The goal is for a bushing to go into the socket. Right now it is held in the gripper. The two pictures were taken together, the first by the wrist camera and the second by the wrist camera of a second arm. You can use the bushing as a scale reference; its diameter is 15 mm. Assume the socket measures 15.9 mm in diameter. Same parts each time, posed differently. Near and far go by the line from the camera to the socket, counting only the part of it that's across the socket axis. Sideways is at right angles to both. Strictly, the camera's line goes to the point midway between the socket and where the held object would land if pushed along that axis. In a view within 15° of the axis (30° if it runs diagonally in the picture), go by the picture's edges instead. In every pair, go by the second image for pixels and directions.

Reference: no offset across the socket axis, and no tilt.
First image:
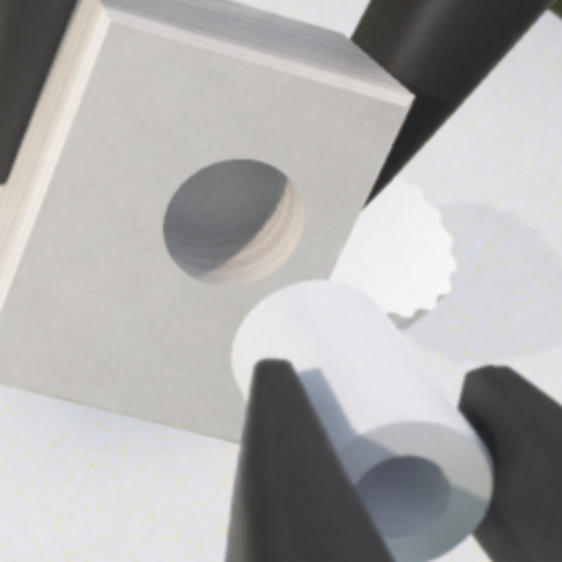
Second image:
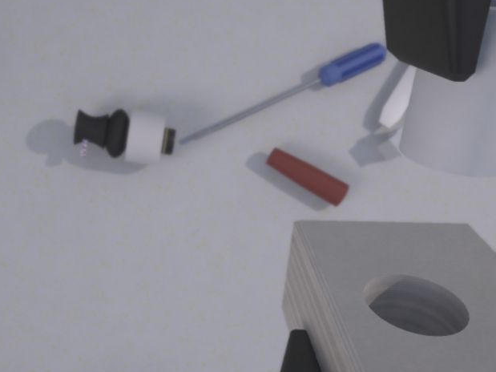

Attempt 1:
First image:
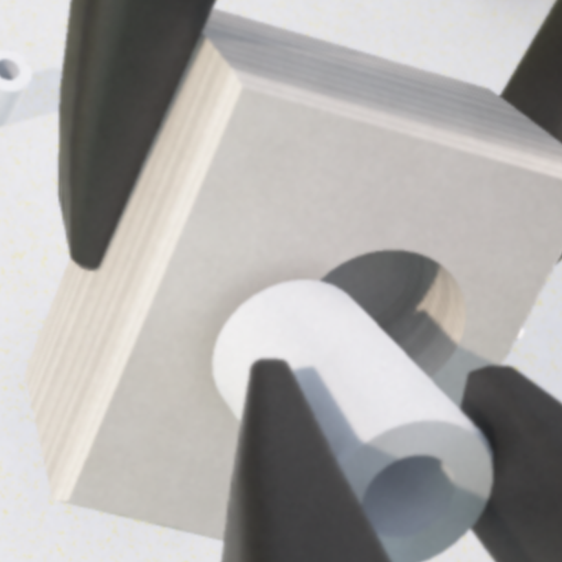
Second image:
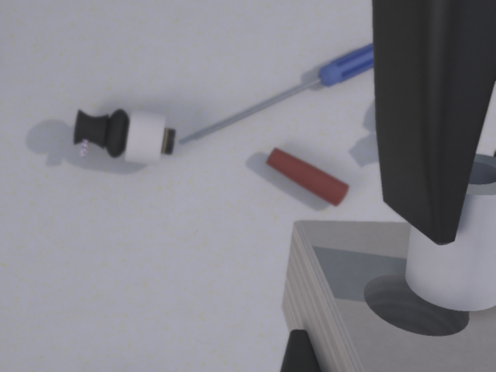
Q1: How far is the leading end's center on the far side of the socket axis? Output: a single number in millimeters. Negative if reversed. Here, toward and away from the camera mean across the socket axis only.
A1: 7.8

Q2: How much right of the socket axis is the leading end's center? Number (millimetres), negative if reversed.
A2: 4.5

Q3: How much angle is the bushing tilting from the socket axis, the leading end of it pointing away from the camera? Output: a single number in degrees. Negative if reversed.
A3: 5.6

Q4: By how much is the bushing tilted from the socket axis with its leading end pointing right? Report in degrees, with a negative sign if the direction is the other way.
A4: 5.4
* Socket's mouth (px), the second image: (415, 302)
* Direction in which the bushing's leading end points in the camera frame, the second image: [0.10, 0.88, 0.47]

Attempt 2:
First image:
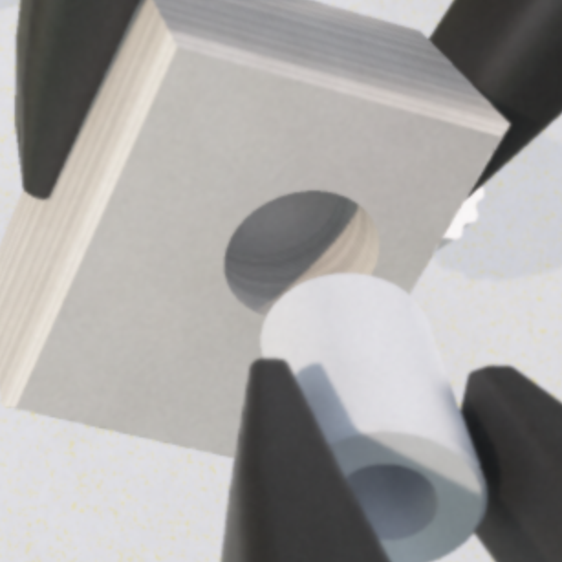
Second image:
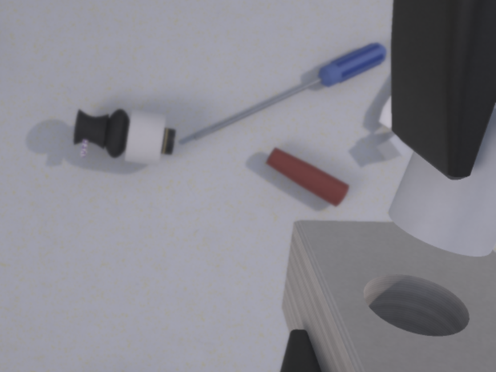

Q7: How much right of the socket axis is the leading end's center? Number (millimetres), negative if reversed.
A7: 0.4

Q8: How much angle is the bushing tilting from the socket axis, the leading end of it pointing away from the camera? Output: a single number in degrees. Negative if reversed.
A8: -7.4

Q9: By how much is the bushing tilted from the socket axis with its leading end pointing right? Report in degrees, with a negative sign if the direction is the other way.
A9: -8.4
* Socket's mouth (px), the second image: (415, 302)
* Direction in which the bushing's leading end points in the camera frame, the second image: [-0.22, 0.89, 0.39]
